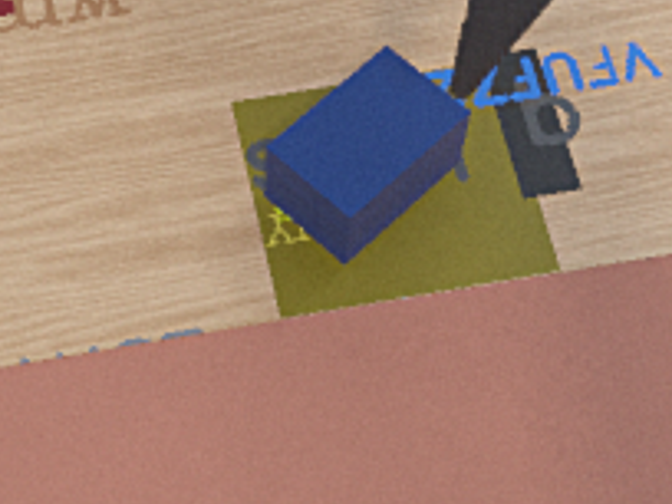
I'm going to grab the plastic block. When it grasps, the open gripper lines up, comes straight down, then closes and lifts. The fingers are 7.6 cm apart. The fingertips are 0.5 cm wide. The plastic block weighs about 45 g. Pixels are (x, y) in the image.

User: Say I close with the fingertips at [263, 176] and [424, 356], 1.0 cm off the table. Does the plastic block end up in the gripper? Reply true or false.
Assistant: false
